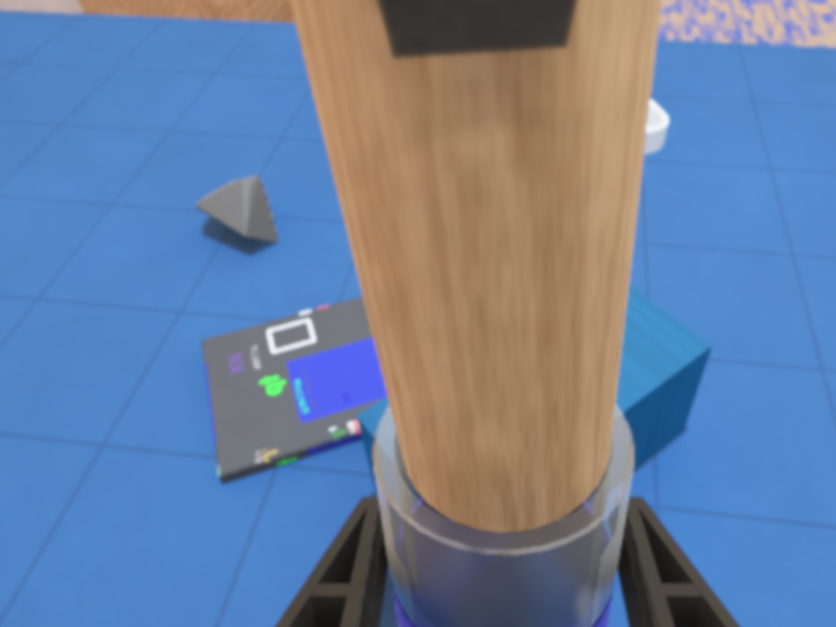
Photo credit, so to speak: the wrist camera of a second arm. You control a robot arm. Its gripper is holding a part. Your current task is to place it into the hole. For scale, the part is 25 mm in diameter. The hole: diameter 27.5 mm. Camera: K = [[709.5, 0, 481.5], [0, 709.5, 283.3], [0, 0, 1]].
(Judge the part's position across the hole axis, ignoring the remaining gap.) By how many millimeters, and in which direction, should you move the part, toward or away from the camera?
2.9 mm away from the camera
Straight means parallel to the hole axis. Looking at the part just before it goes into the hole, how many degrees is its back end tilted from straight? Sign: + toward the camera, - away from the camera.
+8°
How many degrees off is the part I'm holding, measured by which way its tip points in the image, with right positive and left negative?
2°
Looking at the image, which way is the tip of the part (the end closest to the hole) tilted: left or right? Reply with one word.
right
